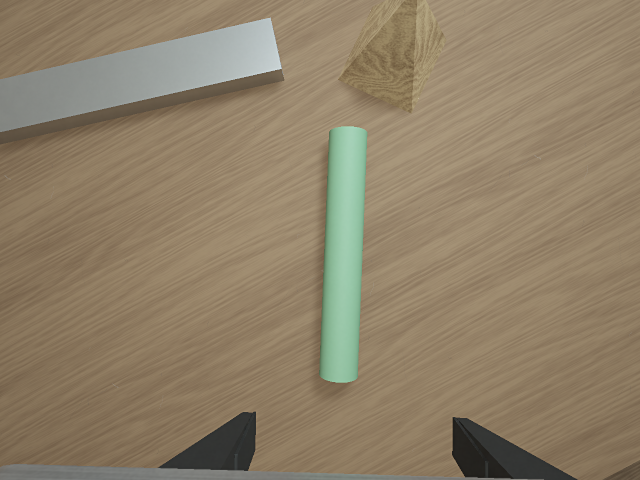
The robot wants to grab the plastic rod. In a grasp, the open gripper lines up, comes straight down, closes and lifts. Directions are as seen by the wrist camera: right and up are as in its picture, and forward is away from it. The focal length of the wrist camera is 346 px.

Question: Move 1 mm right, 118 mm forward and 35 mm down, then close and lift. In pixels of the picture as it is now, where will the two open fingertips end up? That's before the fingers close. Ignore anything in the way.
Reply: (288, 387) and (388, 390)

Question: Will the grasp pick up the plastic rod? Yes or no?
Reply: No
